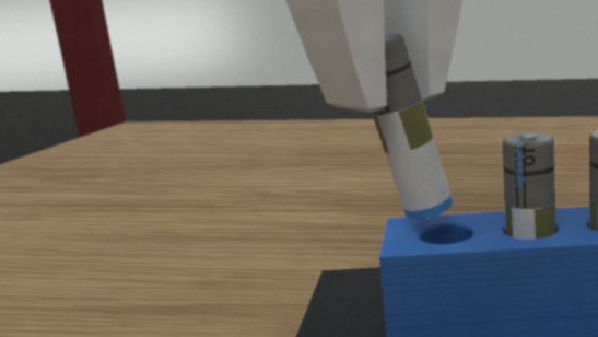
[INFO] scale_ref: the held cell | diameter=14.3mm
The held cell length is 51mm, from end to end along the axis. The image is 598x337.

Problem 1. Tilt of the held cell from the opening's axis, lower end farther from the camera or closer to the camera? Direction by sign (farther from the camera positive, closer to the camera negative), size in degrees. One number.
4

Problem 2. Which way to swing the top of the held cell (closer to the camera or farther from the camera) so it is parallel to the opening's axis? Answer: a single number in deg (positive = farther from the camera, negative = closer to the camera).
4

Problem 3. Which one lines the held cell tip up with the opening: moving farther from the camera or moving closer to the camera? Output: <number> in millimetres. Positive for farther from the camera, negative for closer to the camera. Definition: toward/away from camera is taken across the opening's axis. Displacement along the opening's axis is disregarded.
-5.3

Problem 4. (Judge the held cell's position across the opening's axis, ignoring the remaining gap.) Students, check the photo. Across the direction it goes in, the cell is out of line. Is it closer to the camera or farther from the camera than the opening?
Farther

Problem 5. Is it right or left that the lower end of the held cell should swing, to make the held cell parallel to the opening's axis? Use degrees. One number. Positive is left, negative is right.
13

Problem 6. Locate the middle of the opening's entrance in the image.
(446, 233)

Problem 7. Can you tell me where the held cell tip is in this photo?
(429, 209)

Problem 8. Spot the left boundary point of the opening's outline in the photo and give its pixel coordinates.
(419, 235)

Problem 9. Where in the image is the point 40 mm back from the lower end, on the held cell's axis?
(387, 77)

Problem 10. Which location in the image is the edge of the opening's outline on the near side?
(446, 243)

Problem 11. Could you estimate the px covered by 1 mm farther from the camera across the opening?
1.2

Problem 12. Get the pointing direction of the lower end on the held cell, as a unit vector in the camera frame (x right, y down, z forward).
[0.26, 0.90, 0.36]

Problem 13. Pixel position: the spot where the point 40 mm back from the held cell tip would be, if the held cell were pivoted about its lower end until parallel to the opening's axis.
(419, 70)

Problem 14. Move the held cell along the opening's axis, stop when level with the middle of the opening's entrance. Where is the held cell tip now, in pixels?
(430, 228)
